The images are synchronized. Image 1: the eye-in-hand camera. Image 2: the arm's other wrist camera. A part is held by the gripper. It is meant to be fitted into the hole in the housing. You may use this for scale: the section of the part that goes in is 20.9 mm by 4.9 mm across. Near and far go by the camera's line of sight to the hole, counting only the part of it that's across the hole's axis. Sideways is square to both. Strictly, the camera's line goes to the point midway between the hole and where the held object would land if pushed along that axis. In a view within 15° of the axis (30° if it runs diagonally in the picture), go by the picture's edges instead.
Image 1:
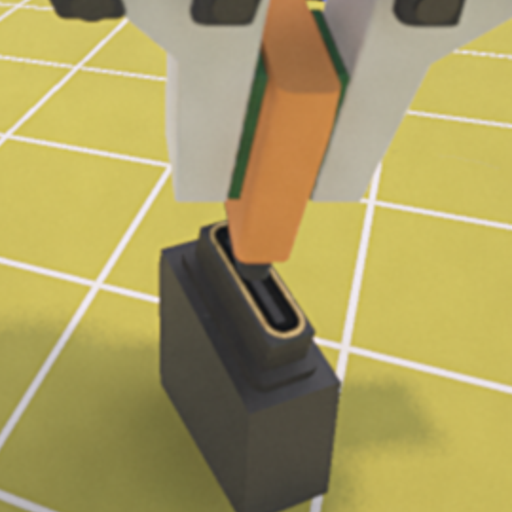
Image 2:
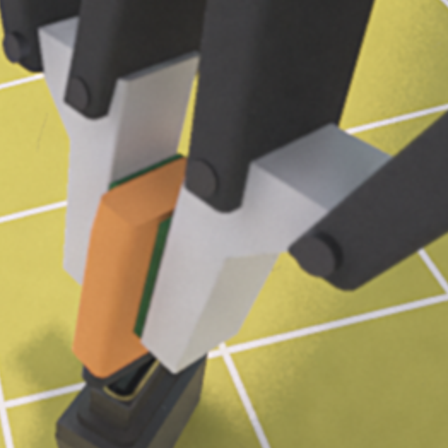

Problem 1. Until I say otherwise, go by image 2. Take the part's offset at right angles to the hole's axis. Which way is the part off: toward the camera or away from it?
Toward the camera, 6 mm.

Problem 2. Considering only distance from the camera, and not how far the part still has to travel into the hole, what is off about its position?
It is too close to the camera

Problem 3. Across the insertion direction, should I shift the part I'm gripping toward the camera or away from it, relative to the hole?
I should shift it away from the camera.

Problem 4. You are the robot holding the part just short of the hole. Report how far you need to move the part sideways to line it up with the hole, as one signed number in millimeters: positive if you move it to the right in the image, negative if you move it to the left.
+2 mm

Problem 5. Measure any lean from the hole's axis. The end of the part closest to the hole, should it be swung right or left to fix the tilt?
It should be swung right.

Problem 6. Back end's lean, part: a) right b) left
a

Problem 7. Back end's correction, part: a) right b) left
b

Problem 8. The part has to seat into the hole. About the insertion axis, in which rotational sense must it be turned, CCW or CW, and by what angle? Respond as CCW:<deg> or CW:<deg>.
CCW:19

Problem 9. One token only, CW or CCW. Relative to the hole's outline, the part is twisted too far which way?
CW
